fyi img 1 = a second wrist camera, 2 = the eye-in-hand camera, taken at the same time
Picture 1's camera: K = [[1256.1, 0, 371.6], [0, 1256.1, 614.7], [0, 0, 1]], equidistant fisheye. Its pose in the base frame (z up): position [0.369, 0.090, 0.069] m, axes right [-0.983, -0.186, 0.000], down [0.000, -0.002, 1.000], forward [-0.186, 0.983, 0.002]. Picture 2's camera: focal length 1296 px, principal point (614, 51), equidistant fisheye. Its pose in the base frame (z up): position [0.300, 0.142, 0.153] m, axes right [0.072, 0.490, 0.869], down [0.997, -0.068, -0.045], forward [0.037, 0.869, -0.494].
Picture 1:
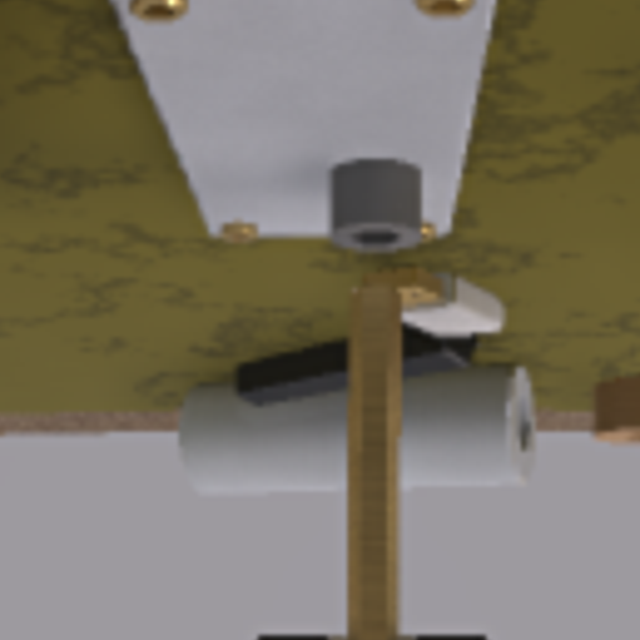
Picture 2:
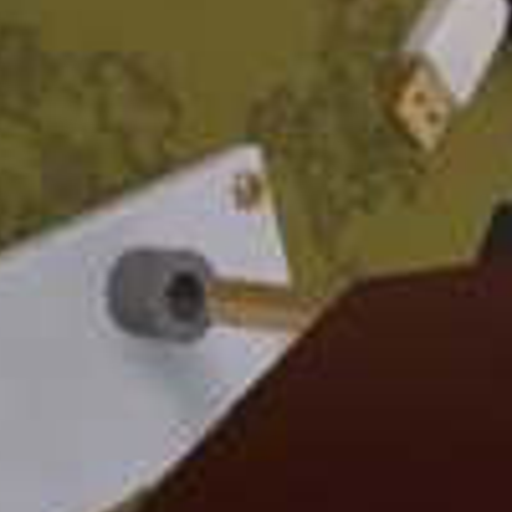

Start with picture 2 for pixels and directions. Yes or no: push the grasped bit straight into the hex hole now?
Yes. It's lined up and straight, so guide it straight in.
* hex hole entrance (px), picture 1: (375, 237)
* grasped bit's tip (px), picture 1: (375, 288)
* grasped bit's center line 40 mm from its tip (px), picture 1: (373, 573)
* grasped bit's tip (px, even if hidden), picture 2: (222, 301)
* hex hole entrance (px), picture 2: (185, 296)
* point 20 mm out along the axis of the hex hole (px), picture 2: (287, 309)
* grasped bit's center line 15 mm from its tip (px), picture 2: (302, 311)
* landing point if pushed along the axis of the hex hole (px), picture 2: (185, 297)
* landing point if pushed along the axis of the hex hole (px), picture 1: (375, 237)
